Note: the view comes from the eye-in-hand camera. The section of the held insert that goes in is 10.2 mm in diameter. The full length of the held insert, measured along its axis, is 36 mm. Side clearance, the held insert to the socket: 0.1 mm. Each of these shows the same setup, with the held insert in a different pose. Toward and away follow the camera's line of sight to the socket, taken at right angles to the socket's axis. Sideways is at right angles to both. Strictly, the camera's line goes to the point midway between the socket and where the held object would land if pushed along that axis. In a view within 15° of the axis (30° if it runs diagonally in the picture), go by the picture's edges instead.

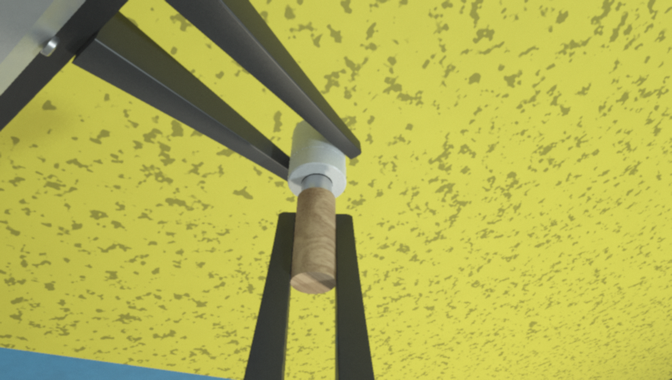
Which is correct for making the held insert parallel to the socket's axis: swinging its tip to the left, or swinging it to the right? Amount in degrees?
0°
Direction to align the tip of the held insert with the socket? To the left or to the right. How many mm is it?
0.0 mm

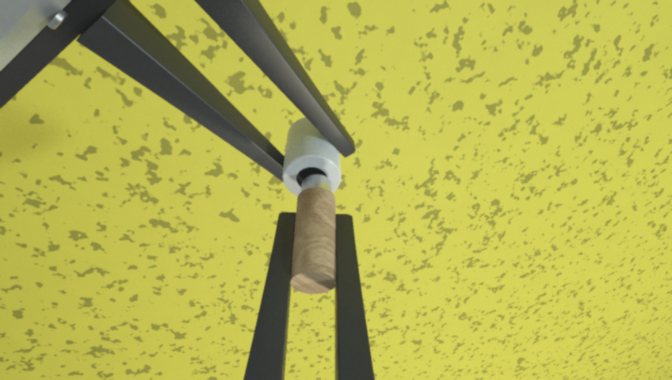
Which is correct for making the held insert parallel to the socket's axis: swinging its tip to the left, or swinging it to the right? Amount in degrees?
1° left
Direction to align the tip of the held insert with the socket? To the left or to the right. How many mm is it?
1.7 mm left

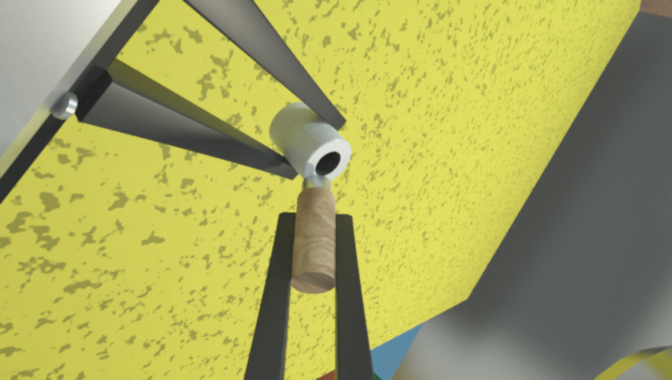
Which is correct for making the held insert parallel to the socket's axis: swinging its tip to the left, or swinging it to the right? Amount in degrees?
29° left
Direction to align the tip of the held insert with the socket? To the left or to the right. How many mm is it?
7.4 mm right

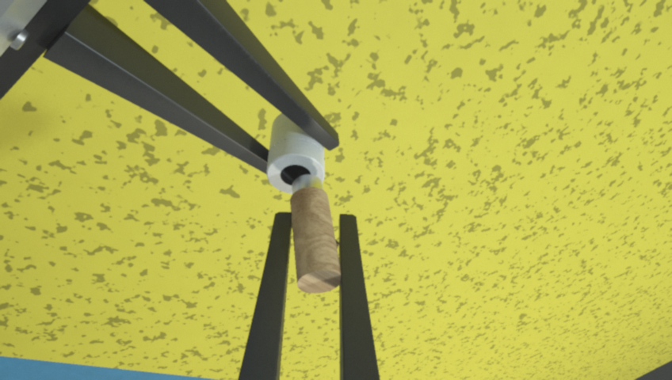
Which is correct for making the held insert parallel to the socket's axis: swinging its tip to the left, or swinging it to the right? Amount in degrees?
6° right
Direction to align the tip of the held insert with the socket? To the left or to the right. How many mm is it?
3.9 mm left

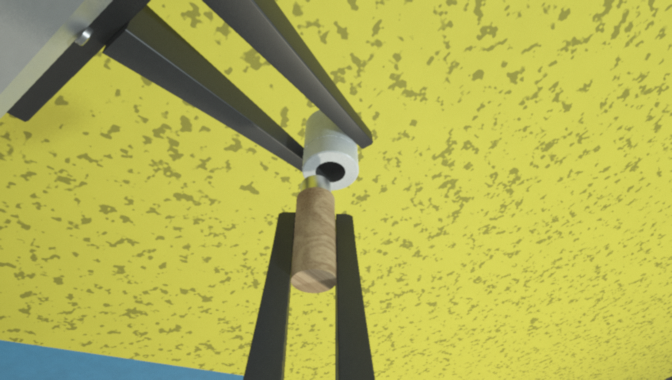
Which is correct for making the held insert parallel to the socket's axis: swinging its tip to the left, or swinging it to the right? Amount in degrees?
1° right
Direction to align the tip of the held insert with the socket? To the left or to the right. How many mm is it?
4.8 mm right

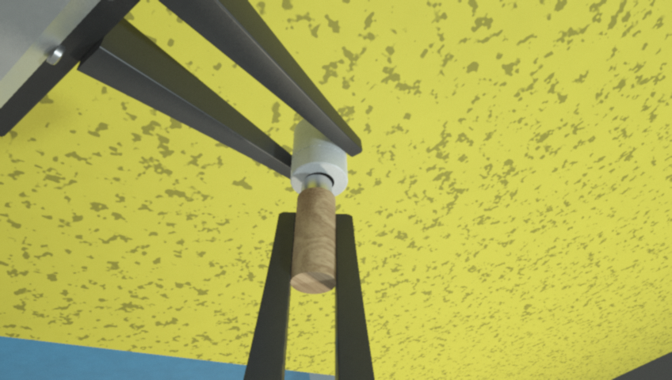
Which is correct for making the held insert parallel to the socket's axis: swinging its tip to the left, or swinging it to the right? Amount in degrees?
1° left
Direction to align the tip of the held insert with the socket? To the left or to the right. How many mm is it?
0.7 mm right
